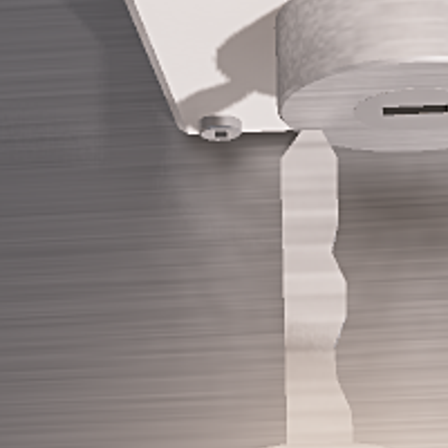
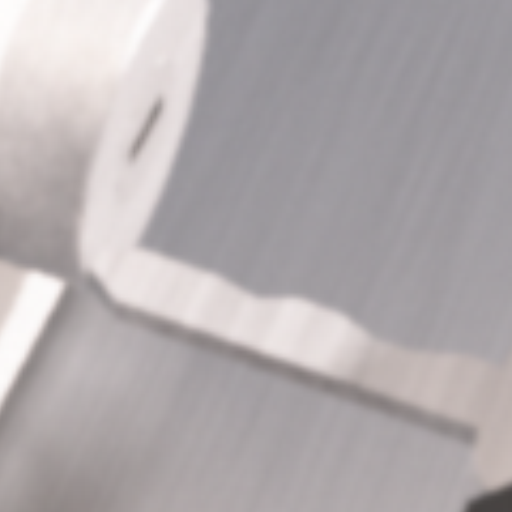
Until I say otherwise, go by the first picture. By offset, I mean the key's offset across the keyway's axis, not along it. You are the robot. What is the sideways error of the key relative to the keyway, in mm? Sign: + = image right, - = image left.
-10.4 mm

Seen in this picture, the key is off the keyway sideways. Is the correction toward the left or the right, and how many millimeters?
Toward the right, 10.4 mm

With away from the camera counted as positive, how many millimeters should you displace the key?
-5.5 mm
